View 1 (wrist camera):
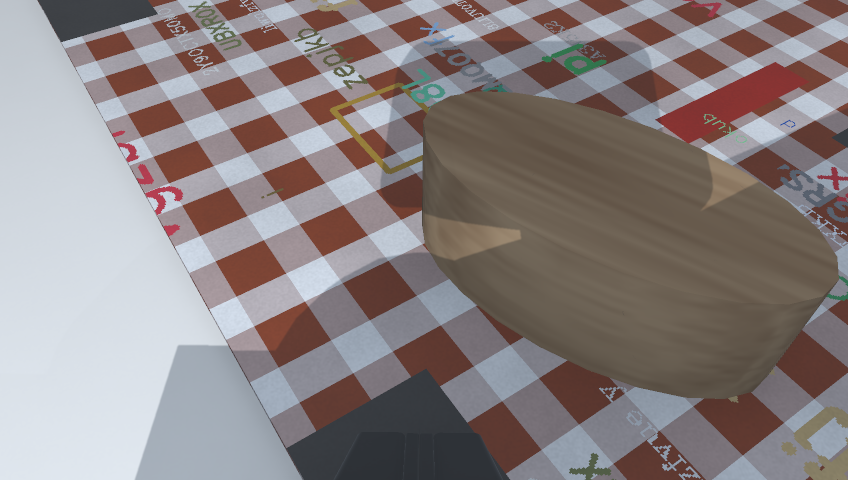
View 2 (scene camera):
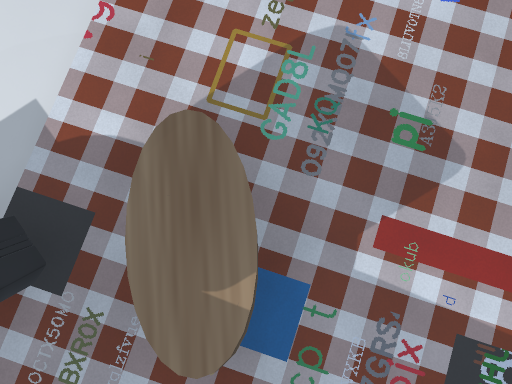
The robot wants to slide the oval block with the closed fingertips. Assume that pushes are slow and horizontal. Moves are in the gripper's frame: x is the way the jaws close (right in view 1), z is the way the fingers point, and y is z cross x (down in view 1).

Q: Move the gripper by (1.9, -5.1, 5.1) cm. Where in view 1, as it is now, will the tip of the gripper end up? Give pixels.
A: (497, 200)

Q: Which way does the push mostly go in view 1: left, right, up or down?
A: up

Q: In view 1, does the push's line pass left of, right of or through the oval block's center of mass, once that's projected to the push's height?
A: Left of it

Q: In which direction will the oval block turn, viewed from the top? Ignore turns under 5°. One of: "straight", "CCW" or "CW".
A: CW
